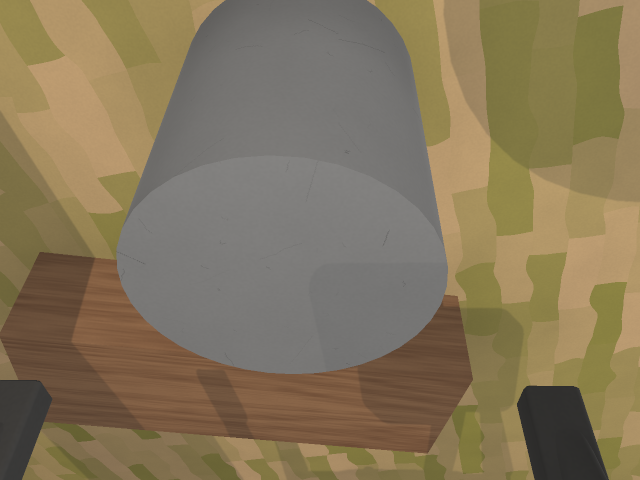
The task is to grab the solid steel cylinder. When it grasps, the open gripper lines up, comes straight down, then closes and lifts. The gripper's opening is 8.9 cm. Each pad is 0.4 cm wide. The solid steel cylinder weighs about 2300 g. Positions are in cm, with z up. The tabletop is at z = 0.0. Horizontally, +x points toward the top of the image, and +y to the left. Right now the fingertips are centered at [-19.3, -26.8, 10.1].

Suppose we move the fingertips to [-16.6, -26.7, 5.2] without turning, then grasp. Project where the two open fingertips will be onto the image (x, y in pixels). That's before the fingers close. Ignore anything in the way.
[77, 119] and [492, 119]

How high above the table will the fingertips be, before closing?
5.2 cm

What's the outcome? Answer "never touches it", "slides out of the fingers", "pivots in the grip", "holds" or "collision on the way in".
slides out of the fingers
